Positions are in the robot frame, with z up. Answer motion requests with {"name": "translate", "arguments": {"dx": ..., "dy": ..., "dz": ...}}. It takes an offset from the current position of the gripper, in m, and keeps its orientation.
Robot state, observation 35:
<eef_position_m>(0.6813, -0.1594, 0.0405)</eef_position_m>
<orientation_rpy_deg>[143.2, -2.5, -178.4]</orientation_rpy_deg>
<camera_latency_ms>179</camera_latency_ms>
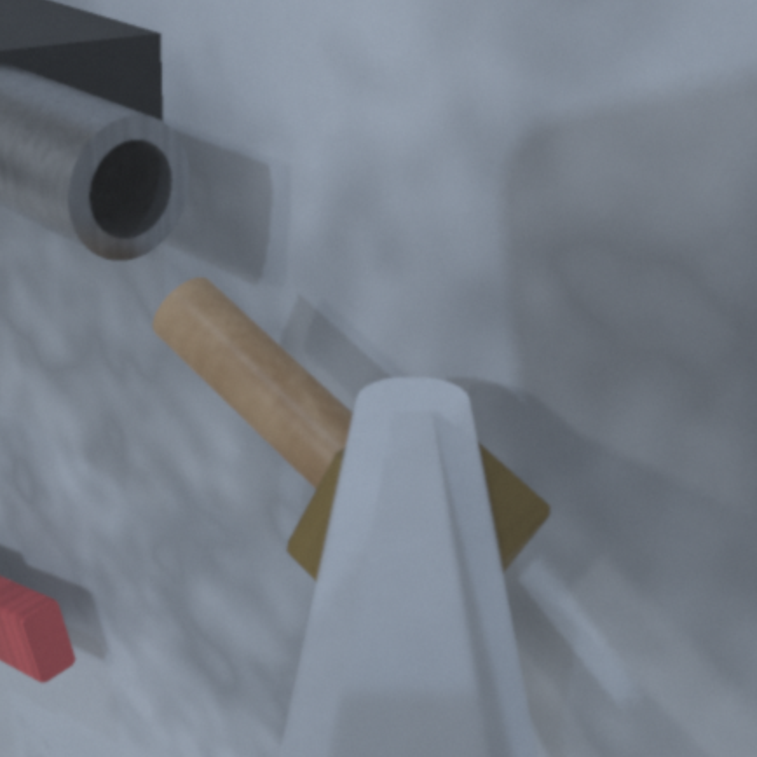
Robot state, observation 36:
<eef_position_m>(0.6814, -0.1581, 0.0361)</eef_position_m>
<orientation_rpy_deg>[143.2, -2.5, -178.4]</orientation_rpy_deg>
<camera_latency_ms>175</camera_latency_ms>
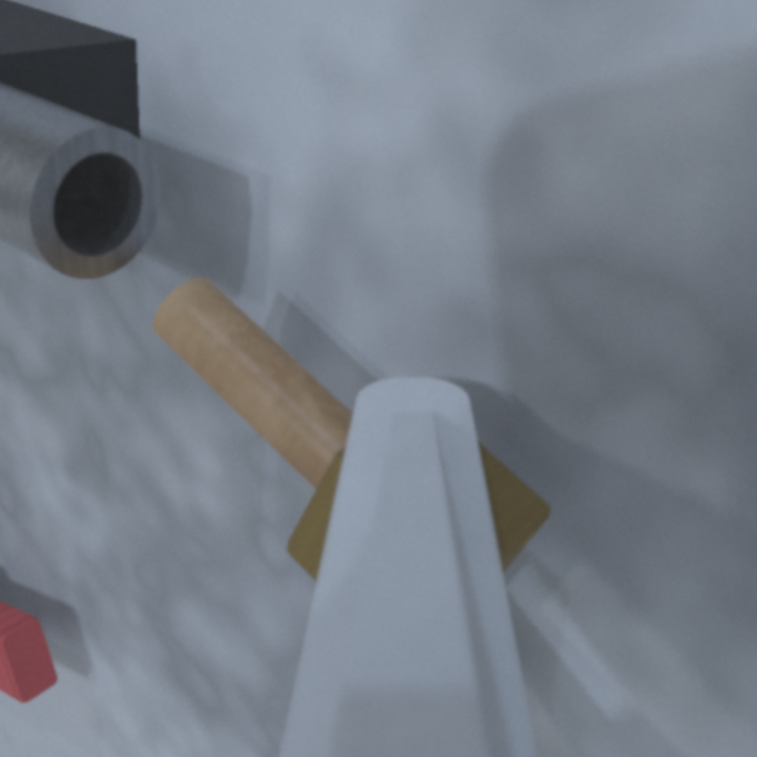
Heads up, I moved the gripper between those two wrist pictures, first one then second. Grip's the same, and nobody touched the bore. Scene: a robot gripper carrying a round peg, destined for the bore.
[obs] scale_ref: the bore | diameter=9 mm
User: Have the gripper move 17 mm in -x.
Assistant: {"name": "translate", "arguments": {"dx": -0.0170, "dy": 0.0000, "dz": 0.0000}}
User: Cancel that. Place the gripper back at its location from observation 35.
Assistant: {"name": "translate", "arguments": {"dx": -0.0001, "dy": -0.0013, "dz": 0.0044}}
